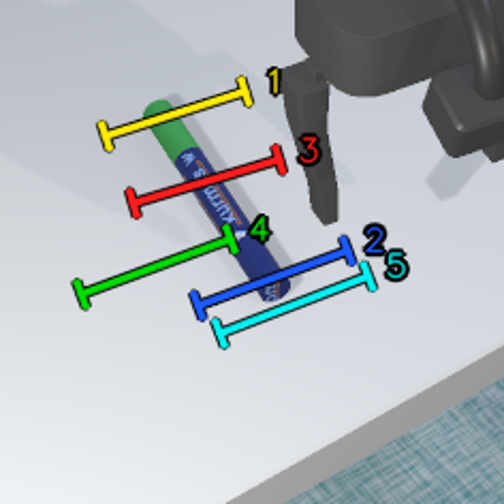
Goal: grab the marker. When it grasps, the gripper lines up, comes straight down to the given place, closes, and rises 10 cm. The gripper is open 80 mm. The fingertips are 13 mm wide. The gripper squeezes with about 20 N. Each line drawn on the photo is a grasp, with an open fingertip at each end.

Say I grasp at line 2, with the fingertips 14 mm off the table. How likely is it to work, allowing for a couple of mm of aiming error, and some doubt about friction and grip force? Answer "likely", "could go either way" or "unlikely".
unlikely
